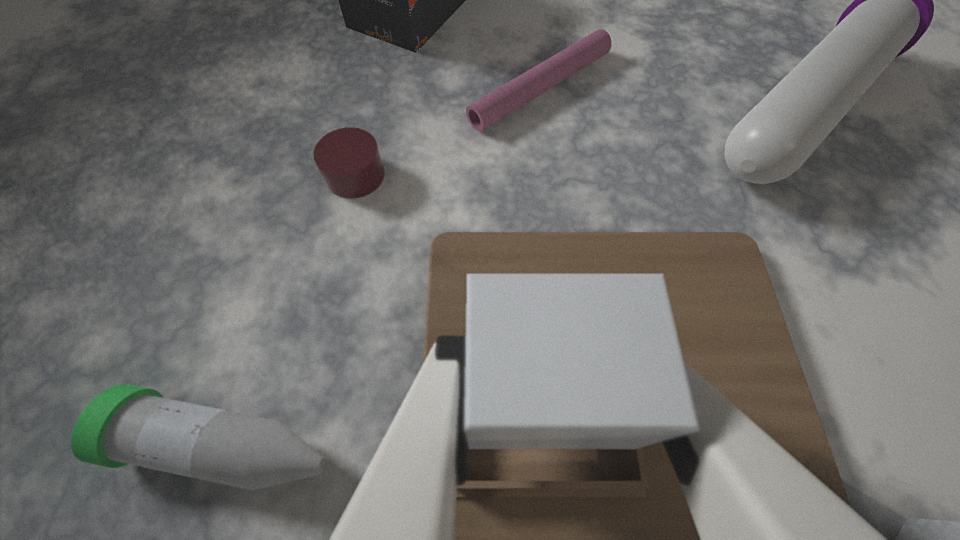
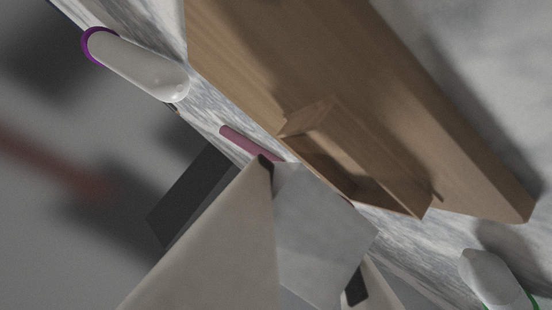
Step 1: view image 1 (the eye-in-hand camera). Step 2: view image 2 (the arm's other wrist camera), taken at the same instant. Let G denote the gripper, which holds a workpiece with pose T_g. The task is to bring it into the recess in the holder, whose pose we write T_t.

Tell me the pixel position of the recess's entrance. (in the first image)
[543, 405]
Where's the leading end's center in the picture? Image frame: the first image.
[547, 386]
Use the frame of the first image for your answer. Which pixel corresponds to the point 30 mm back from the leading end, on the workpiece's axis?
[569, 350]
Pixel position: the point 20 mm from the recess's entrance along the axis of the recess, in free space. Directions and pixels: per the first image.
[555, 389]
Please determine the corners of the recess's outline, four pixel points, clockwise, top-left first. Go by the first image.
[459, 340], [619, 340], [641, 481], [456, 481]
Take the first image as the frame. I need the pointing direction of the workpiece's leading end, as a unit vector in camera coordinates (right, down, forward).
[0.00, 0.47, 0.88]
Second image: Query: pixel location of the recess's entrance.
[338, 172]
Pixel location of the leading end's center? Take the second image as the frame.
[321, 191]
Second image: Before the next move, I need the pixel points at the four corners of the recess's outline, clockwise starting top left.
[279, 138], [319, 129], [414, 217], [349, 199]
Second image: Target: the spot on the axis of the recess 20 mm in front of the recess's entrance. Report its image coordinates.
[309, 215]
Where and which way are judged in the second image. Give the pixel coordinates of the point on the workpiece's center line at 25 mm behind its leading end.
[284, 246]
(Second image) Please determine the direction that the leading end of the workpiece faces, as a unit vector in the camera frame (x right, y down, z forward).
[0.59, -0.78, 0.20]
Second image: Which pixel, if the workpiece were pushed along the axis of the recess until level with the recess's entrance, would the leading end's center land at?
[334, 172]
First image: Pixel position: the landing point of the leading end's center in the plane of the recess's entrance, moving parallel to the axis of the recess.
[542, 393]
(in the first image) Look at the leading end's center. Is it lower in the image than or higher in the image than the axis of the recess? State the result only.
Higher
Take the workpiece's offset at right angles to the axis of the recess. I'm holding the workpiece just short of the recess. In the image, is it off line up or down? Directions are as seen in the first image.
up
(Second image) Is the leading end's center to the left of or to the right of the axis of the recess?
Left
